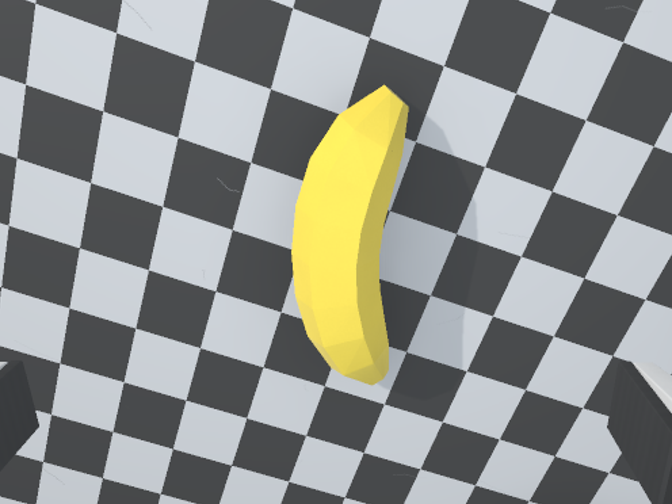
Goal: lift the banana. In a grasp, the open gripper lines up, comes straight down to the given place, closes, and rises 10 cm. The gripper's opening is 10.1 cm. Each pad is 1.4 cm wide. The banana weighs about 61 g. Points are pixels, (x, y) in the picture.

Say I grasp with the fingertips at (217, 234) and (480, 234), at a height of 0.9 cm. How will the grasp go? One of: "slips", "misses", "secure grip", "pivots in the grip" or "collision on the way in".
secure grip
